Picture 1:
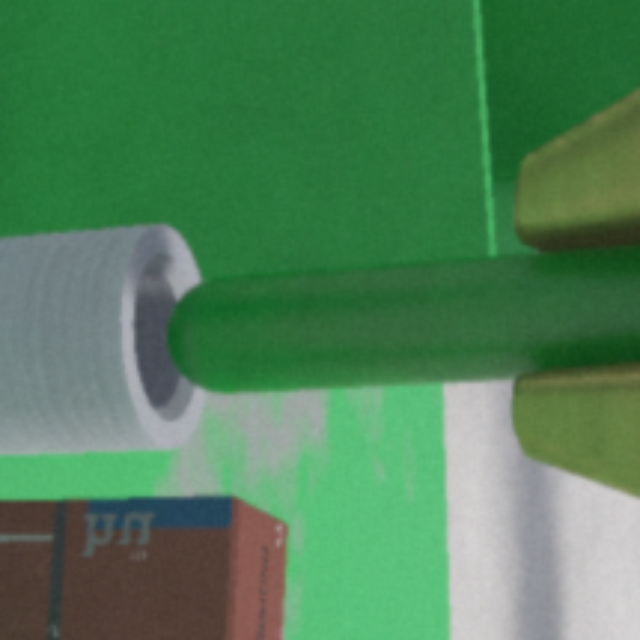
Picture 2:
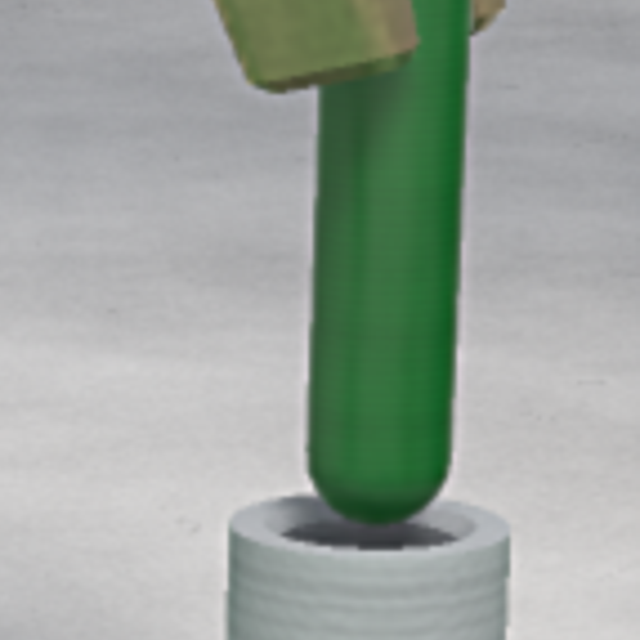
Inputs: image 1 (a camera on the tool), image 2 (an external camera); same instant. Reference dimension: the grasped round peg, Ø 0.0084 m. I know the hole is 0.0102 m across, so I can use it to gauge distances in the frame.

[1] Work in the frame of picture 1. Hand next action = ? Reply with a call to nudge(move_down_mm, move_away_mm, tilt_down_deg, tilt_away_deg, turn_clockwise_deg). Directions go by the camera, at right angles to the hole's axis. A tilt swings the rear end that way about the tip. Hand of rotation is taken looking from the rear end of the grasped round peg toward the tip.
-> nudge(-0.1, -0.4, 0, 0, 0)
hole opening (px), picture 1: (167, 337)
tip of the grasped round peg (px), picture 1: (171, 338)
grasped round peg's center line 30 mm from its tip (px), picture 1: (586, 313)
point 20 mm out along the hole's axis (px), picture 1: (435, 321)
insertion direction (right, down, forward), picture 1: [-0.91, -0.02, 0.41]
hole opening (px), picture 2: (369, 524)
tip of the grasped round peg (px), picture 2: (376, 522)
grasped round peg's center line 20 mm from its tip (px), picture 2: (389, 183)
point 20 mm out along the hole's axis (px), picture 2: (382, 185)
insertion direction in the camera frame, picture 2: [0.02, 0.96, 0.29]
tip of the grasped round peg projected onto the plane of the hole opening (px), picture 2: (376, 525)
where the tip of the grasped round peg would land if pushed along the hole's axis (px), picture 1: (169, 338)
